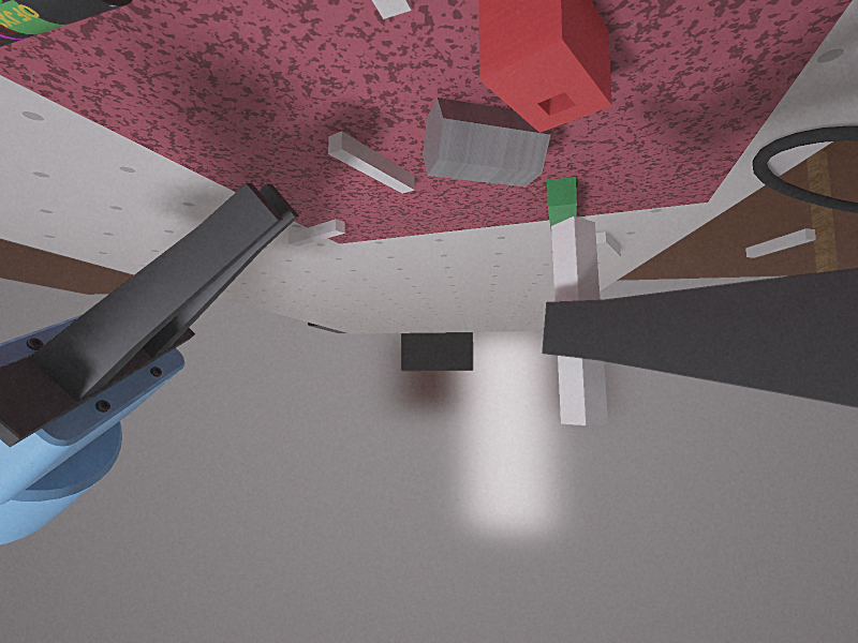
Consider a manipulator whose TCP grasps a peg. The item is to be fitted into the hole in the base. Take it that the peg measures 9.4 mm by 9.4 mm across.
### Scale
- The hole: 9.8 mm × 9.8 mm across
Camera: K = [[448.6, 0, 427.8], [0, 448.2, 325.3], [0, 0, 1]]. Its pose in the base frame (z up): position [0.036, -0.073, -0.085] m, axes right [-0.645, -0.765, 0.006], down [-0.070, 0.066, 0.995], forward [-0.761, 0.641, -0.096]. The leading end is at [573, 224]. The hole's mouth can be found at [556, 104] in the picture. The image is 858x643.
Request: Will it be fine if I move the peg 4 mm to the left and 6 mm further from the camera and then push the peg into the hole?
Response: Not yet. Tilt the peg's rear end 3° further from the camera, pivoting on its leading end. Roll it 20° clockwise, as seen from its rear end. Then make that move, and guide it straight in.
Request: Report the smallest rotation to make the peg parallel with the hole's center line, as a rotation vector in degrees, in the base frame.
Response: [-2, -3, 0]
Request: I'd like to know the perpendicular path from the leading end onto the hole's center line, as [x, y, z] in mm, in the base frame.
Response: [-4.4, 5.8, 0.0]
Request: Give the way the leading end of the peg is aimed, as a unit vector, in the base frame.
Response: [-0.05, 0.04, -1.00]
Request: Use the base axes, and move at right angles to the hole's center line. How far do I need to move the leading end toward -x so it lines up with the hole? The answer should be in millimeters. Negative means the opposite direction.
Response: 4
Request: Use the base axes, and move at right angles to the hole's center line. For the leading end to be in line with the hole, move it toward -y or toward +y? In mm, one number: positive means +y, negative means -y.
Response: 6
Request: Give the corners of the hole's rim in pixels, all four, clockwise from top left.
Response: [537, 103], [564, 92], [576, 105], [549, 115]
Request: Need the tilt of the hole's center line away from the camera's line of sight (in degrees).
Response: 59°
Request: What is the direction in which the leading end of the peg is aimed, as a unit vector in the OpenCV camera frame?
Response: [0.00, -0.99, 0.15]
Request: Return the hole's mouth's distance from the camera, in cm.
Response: 17.7 cm
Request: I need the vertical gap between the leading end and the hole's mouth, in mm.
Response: 45 mm
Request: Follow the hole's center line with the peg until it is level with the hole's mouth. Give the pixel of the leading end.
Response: [567, 91]
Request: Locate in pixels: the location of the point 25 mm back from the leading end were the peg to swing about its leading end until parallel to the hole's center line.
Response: [575, 302]
